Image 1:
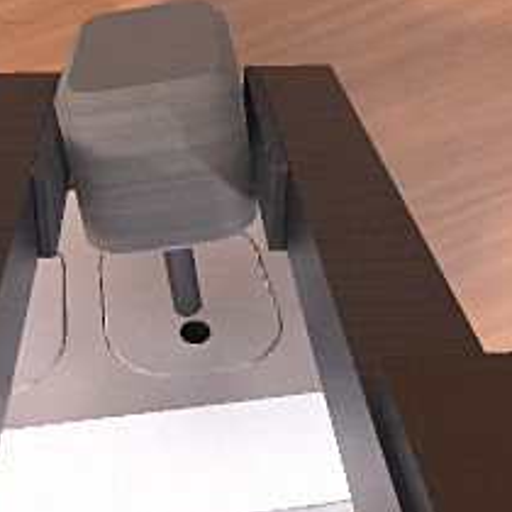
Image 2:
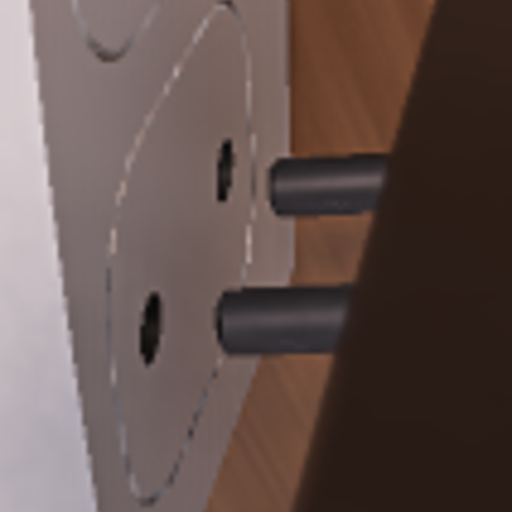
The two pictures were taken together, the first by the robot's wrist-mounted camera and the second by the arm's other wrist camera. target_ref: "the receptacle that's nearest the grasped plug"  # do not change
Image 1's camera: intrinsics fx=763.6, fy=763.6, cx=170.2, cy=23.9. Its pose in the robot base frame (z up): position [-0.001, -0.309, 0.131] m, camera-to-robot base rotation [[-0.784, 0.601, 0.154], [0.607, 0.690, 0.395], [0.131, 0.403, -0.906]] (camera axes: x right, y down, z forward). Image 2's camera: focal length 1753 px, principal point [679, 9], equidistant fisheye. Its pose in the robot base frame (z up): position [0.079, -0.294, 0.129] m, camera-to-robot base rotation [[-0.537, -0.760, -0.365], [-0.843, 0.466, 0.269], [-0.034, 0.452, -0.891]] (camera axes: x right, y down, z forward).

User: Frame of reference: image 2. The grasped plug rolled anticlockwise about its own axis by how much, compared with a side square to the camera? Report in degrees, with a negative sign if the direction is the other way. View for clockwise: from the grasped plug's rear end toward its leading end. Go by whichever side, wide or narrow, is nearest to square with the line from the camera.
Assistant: 28
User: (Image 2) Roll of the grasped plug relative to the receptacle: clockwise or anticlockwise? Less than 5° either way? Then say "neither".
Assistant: Clockwise
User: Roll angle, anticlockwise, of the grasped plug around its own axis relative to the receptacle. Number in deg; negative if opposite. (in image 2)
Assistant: -6
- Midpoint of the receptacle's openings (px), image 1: [186, 288]
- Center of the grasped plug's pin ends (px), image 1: [186, 268]
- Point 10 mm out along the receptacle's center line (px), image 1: [186, 239]
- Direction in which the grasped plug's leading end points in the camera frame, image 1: [0.15, 0.92, 0.35]
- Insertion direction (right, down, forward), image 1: [0.01, 0.91, 0.41]
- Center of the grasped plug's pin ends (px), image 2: [249, 251]
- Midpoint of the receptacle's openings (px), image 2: [190, 245]
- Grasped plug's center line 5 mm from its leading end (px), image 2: [320, 248]
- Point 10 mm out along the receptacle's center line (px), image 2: [332, 260]
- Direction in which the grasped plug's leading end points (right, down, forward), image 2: [-1.00, 0.07, -0.01]
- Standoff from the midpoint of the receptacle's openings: 0.42 cm
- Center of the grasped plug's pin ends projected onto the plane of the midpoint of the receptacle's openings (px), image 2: [190, 244]
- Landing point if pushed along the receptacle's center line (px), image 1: [186, 287]
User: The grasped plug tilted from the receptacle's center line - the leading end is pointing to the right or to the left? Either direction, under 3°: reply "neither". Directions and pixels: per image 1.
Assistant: Right
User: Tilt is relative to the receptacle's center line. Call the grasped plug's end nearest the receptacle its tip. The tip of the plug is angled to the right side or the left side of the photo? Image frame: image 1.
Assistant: It is angled to the right side.
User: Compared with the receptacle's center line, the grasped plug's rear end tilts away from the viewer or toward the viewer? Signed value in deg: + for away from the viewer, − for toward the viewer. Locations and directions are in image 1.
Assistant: 3
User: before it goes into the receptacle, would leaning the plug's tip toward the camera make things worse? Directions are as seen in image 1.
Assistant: yes
